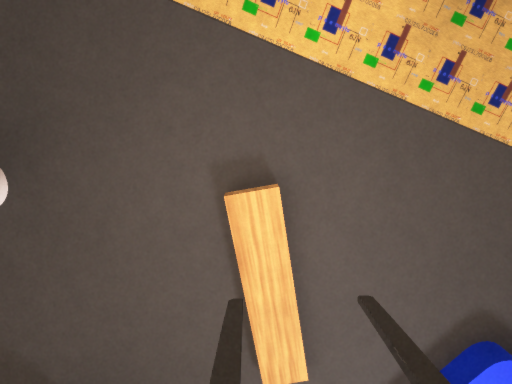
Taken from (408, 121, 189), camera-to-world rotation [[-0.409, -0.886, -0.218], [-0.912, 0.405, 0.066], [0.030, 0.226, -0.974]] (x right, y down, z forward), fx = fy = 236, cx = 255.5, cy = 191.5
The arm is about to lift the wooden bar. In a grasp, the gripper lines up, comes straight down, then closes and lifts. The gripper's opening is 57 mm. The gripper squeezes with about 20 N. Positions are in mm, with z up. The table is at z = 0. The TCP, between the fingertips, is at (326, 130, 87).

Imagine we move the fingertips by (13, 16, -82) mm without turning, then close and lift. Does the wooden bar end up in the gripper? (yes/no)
yes

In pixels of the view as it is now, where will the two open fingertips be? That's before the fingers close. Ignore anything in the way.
(221, 229) and (290, 228)

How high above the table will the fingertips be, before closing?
5 mm

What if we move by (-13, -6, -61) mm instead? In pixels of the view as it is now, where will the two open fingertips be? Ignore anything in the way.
(260, 257) and (335, 256)

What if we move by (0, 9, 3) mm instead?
(225, 312) and (342, 309)

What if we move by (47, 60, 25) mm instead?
(37, 307) and (194, 303)

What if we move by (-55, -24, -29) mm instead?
(313, 323) and (398, 320)

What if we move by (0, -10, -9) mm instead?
(260, 282) and (367, 280)

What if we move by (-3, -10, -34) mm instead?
(260, 263) and (349, 261)

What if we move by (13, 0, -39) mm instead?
(235, 244) and (324, 242)
